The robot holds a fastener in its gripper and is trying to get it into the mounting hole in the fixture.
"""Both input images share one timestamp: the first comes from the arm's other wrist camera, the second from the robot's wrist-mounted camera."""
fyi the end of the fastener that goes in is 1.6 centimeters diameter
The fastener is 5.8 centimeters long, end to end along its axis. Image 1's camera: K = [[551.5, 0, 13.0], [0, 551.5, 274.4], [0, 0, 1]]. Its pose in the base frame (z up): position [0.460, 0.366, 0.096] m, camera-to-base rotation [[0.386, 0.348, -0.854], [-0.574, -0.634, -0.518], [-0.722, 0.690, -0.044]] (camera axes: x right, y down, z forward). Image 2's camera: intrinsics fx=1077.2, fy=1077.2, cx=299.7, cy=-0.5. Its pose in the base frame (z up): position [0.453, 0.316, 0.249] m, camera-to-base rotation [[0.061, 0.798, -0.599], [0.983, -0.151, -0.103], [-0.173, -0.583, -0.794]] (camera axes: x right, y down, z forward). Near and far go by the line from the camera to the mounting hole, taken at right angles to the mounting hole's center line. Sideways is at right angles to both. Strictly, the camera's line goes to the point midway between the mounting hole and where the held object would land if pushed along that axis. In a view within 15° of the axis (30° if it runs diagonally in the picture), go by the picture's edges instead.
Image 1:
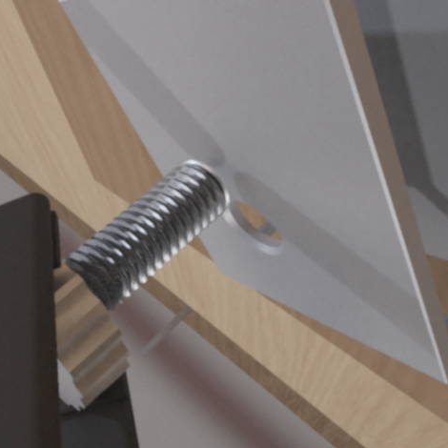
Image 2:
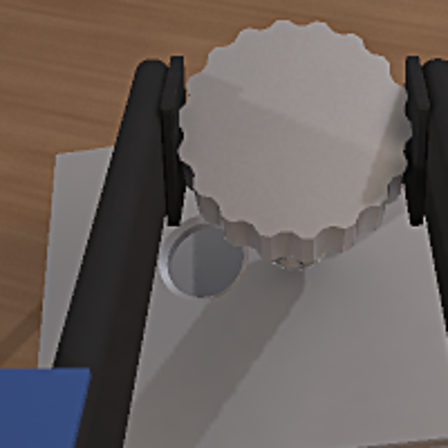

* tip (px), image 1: (204, 185)
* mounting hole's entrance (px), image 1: (251, 227)
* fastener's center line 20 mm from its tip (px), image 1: (146, 235)
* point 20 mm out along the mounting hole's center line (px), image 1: (197, 280)
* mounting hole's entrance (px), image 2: (203, 256)
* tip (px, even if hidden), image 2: (294, 234)
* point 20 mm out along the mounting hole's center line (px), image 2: (179, 217)
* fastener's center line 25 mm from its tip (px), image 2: (294, 193)
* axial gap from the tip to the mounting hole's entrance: 6.0 mm
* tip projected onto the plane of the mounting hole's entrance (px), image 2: (299, 245)
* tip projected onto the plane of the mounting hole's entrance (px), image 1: (222, 168)

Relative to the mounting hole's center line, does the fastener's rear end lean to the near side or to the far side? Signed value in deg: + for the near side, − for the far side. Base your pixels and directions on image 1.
12

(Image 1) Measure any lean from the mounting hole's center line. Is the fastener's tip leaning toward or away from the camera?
It's leaning away from the camera.

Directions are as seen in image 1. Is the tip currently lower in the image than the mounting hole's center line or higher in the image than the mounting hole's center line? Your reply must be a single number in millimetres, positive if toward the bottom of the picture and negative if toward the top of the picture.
-15.5

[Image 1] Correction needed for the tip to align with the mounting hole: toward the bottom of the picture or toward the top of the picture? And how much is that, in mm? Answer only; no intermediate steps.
15.5 mm down

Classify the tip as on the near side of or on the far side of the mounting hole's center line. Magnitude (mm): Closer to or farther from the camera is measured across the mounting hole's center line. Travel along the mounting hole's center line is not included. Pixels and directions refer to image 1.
14.3 mm to the near side

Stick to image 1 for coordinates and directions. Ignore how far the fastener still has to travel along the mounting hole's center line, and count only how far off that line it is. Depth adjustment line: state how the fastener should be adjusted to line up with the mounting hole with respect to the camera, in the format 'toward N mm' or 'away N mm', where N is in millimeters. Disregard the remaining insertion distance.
away 14.3 mm

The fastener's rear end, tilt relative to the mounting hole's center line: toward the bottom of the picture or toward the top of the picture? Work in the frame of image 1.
up

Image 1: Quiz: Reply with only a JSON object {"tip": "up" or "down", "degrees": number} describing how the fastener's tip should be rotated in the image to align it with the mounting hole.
{"tip": "up", "degrees": 2}
